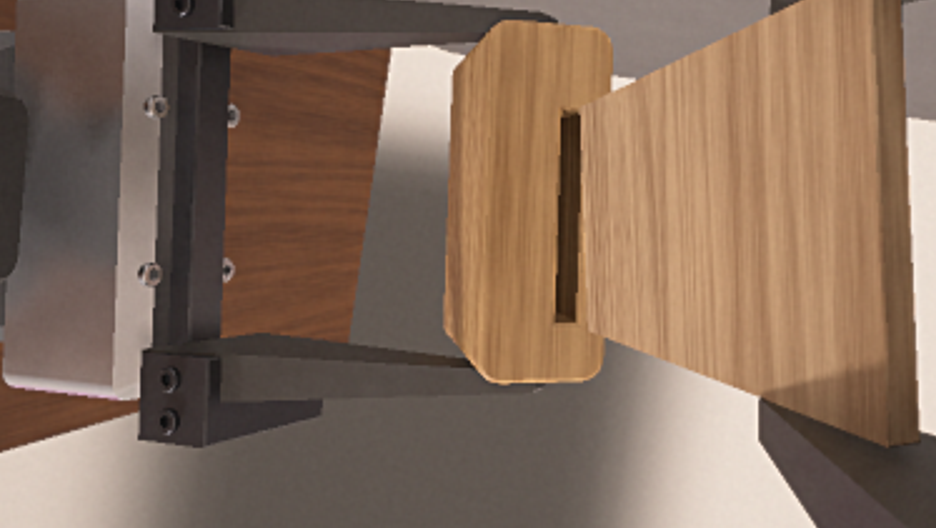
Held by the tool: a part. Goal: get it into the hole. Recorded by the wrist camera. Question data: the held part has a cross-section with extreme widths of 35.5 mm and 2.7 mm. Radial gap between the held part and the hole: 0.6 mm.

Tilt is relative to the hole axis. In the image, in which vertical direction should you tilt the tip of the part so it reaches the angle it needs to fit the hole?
Up
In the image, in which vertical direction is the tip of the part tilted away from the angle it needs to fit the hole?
Down
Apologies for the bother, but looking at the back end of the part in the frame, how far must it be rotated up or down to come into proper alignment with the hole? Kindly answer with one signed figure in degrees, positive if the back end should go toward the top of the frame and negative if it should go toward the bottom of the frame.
-2°
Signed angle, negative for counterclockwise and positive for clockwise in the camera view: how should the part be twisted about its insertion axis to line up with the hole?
4°
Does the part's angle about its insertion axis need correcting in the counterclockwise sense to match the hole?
No.
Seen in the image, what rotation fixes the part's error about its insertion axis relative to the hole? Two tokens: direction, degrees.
clockwise 4
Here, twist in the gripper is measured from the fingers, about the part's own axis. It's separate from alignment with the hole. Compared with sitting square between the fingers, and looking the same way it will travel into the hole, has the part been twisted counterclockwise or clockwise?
counterclockwise
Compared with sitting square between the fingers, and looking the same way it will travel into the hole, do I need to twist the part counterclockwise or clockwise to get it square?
clockwise
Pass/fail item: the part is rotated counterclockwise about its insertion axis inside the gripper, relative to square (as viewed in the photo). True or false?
True
